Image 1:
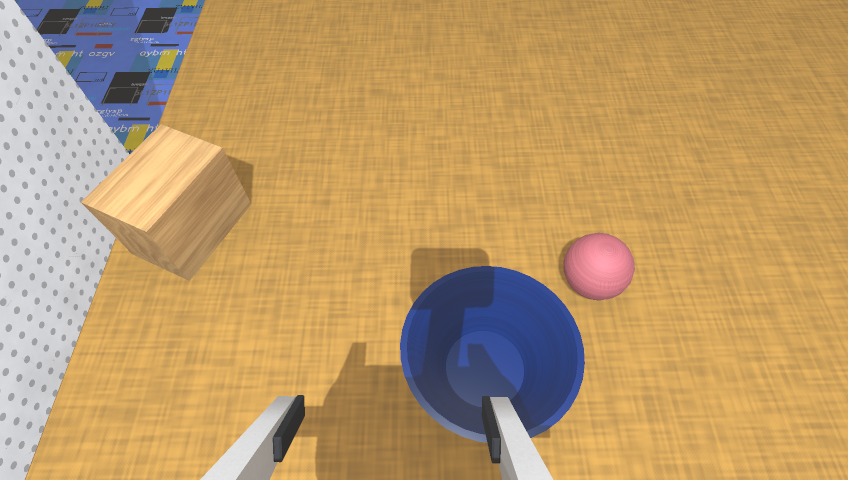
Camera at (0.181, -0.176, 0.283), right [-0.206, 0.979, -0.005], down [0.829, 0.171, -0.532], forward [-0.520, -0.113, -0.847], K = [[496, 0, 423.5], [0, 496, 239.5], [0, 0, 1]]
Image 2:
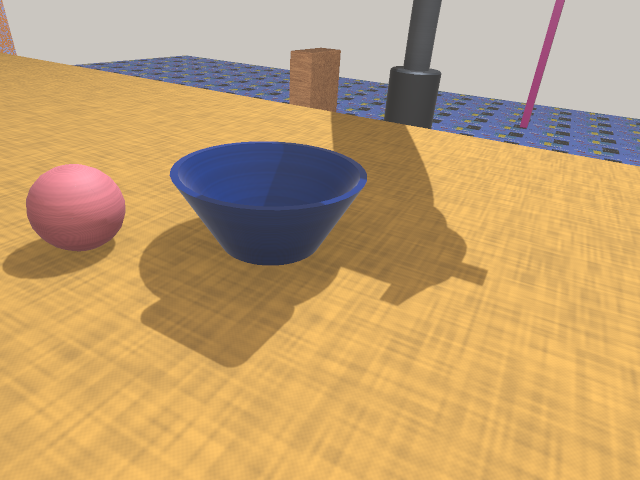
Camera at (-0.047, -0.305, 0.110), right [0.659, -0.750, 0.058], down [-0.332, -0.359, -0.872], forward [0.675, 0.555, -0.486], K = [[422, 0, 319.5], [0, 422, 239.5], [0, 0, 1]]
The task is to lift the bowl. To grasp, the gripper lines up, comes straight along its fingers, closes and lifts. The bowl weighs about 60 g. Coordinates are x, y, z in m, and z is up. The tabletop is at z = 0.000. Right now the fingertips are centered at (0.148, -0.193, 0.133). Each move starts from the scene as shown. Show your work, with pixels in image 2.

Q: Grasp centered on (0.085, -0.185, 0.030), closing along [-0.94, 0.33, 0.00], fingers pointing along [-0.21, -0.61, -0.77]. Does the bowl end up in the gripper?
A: Open fingertips: (248, 212) and (349, 194)
Their height above the table: 0.030 m
Way in: a finger hits the bowl at (352, 177).
Answer: No.

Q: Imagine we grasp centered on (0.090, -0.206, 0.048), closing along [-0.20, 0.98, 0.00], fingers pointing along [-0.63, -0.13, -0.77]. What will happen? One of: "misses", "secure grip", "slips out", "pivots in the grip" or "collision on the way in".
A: Open fingertips: (296, 162) and (407, 190)
Their height above the table: 0.048 m
Way in: clear.
Between the pads: nothing. They close 0.009 m short of it.
Answer: misses
